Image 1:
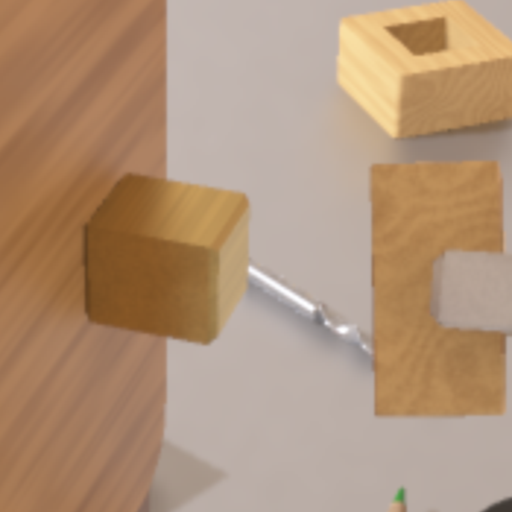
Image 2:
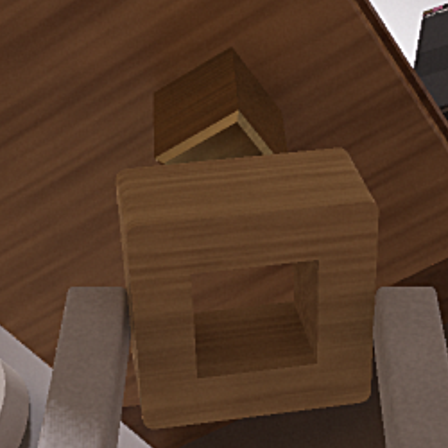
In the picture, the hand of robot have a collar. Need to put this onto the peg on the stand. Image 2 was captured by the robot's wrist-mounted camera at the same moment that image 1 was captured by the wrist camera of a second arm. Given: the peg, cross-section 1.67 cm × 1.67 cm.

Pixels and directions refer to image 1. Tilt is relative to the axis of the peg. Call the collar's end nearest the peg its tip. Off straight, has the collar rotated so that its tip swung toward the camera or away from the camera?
Toward the camera
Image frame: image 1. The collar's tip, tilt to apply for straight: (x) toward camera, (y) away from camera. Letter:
y
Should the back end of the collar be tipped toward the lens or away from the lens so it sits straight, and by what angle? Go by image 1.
Toward the lens, 6°
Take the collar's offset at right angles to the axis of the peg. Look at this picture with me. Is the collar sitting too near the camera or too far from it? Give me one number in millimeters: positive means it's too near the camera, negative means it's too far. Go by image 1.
-0.7 mm
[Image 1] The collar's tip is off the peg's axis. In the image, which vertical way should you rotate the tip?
Up
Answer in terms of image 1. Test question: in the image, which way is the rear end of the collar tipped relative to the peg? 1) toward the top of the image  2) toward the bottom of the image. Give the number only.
1
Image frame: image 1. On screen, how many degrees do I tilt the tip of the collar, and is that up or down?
12°, up
